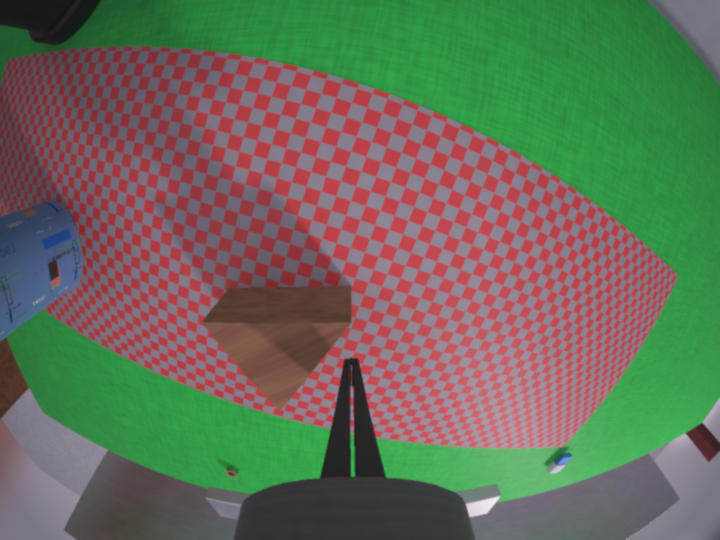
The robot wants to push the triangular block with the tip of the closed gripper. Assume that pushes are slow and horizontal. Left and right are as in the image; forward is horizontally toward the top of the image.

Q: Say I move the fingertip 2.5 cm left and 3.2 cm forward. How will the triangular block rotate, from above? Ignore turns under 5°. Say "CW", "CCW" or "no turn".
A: CCW

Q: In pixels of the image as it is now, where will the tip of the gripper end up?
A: (304, 315)
